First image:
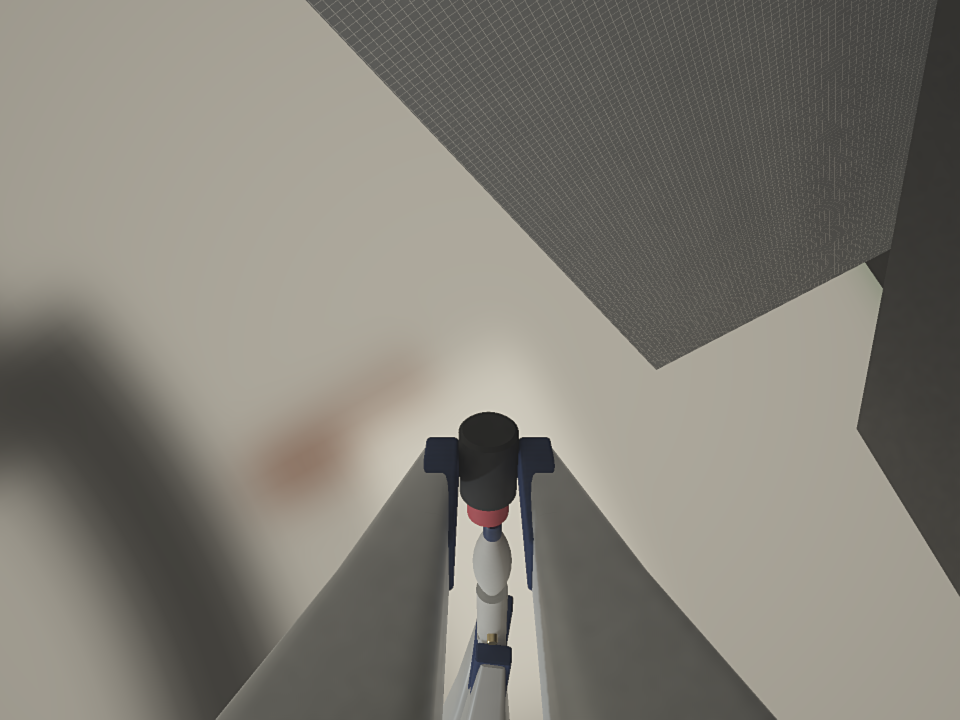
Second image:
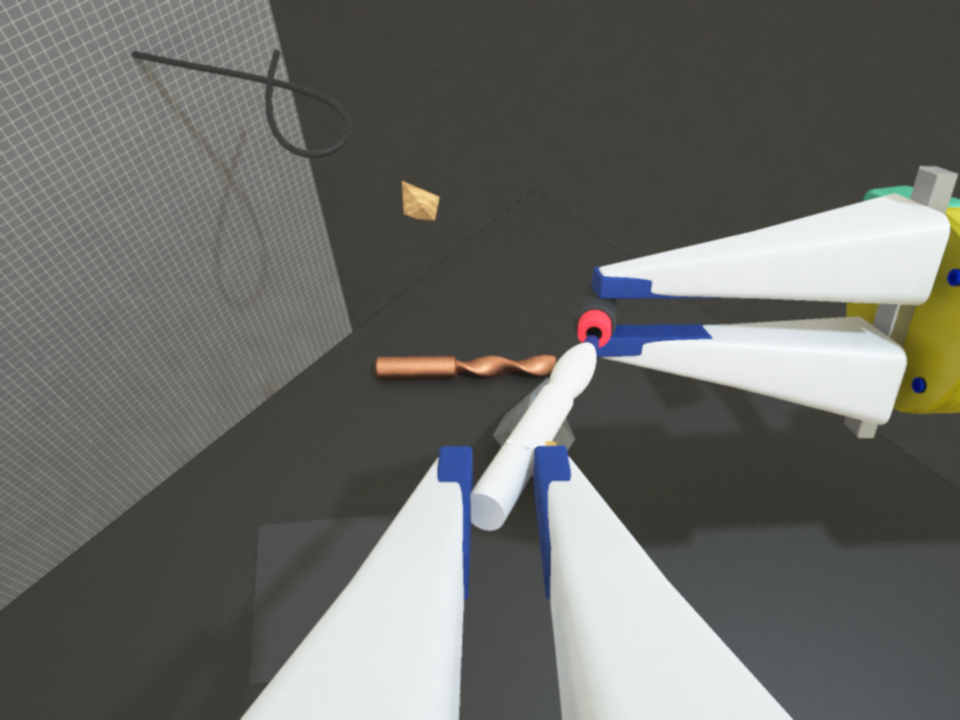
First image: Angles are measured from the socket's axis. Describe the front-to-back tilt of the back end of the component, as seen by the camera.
Leaning away from the camera
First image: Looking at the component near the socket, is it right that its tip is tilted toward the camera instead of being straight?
Yes
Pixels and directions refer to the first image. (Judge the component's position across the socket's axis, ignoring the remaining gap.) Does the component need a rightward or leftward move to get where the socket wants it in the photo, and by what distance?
Leftward, 1.0 mm
